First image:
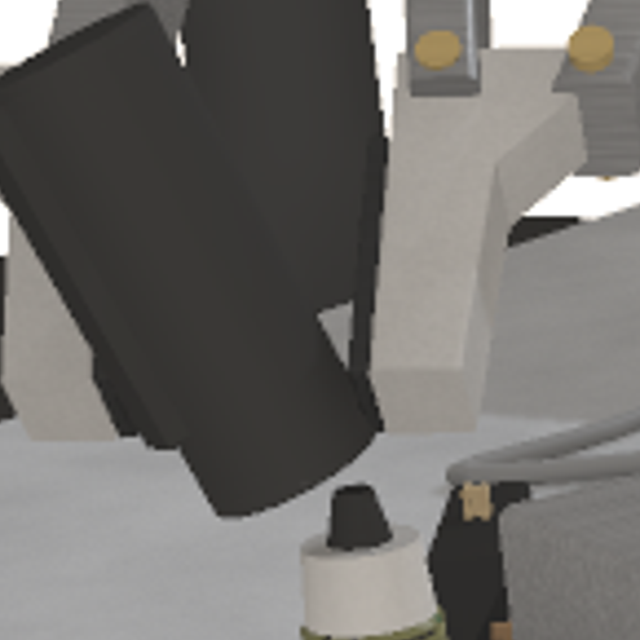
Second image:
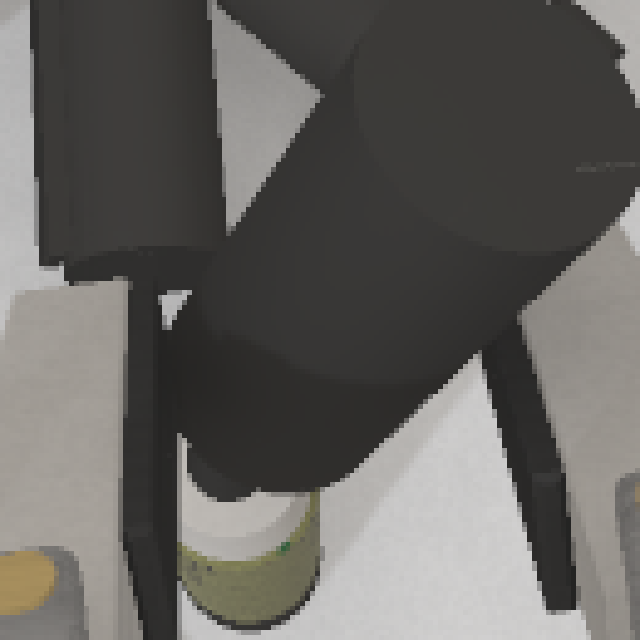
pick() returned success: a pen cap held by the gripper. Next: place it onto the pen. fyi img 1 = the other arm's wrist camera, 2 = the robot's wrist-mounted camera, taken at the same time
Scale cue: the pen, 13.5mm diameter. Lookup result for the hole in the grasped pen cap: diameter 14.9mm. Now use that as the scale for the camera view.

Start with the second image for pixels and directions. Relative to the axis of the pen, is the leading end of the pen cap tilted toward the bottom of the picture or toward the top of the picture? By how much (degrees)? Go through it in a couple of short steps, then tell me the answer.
Leading end at (273, 380)
30 mm back along its center line: (411, 215)
If it were straight, that would be at (263, 266)
The difference has a component of 56.4 px toward the top of the picture
At about 15.21 px/mm, that's 56.4 / 15.21 = 3.7 mm
Its top leans asin(3.7 / 30) = 7° that way, so its leading end points toward the bottom of the picture
Answer: down, 7 degrees
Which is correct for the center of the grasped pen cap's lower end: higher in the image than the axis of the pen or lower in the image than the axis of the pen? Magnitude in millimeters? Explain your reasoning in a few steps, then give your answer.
Leading end at (273, 380), pen at (225, 445)
Gap along the axis ≈ 3.1 mm
Pushed straight on, it lands at (274, 389)
Its miss has a component of 55.5 px toward the top of the picture
Scale that way ≈ 12.89 px/mm
Offset = 55.5 / 12.89 = 4.3 mm
Answer: higher, 4.3 mm
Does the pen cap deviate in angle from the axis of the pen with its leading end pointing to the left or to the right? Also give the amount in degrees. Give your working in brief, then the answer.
Leading end at (273, 380)
30 mm back along its center line: (411, 215)
If it were straight, that would be at (263, 266)
The difference has a component of 151.3 px to the right
At about 15.81 px/mm, that's 151.3 / 15.81 = 9.6 mm
Its top leans asin(9.6 / 30) = 19° that way, so its leading end points to the left
Answer: left, 19 degrees
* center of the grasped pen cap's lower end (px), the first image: (297, 472)
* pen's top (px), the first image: (352, 489)
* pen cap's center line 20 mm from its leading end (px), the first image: (196, 289)
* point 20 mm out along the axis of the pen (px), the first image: (323, 288)
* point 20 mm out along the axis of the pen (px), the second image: (212, 385)
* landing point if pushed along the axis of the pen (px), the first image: (302, 503)
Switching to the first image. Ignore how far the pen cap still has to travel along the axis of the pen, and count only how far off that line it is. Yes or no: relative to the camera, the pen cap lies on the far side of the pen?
No
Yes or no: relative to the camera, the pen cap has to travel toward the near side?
No
